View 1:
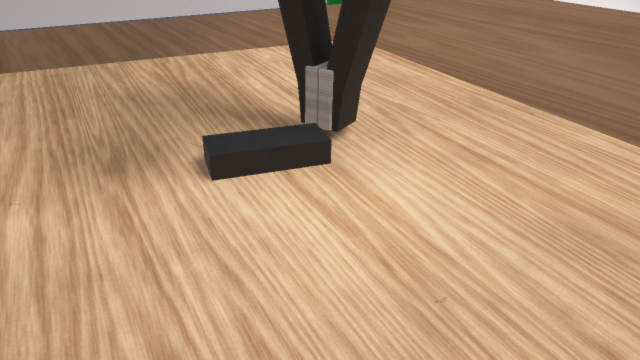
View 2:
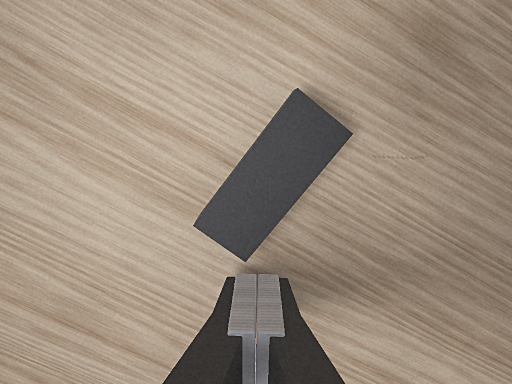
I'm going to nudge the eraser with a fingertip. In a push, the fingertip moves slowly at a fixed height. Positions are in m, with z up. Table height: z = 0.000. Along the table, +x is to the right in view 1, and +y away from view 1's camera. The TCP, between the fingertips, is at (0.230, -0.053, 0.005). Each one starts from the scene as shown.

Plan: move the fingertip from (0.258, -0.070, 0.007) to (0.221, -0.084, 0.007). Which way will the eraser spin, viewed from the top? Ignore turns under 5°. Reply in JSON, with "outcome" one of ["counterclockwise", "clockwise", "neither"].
{"outcome": "neither"}

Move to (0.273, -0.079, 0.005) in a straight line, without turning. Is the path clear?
Yes.

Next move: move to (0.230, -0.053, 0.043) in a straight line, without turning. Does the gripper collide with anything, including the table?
No.
